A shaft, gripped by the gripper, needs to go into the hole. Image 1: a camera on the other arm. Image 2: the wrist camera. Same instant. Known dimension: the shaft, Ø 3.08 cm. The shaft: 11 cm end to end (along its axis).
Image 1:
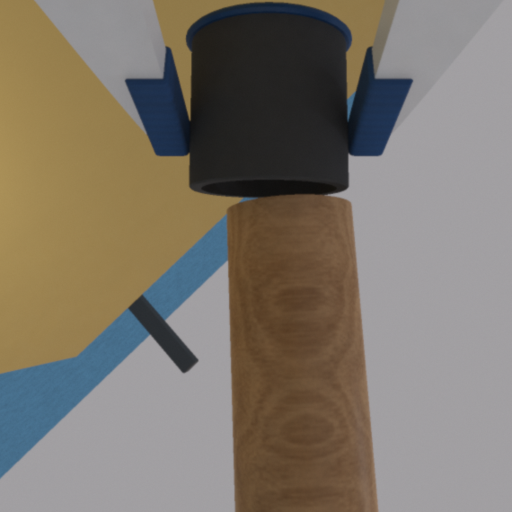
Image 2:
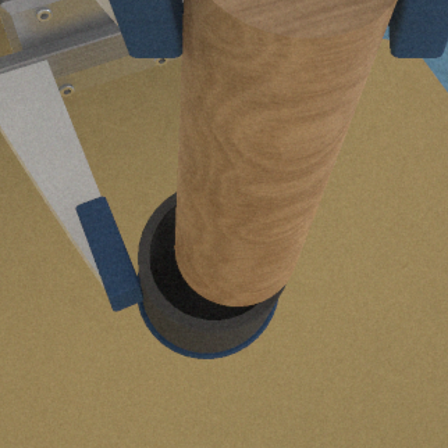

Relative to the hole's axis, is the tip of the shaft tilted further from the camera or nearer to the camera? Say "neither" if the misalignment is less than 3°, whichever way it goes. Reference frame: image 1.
further
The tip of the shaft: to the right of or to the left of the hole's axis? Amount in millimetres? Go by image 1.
4.9 mm right
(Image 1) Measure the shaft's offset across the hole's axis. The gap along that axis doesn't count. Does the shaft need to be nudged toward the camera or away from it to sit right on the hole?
Toward it
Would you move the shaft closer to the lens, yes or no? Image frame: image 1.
Yes
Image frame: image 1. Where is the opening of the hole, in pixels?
(268, 189)
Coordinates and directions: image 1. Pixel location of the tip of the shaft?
(288, 209)
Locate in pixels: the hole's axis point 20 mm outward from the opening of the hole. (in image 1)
(268, 271)
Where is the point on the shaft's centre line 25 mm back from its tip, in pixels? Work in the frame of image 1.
(294, 313)
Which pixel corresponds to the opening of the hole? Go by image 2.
(216, 253)
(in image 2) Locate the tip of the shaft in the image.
(237, 246)
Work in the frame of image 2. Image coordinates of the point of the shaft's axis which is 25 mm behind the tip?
(245, 204)
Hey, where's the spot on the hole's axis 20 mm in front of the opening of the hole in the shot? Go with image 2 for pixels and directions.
(220, 232)
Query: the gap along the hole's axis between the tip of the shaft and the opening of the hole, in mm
4.7
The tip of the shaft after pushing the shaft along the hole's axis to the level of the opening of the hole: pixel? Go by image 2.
(235, 250)
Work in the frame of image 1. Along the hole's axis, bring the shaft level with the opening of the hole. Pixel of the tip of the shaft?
(288, 190)
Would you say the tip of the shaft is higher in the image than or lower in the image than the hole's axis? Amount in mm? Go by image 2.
1.0 mm higher
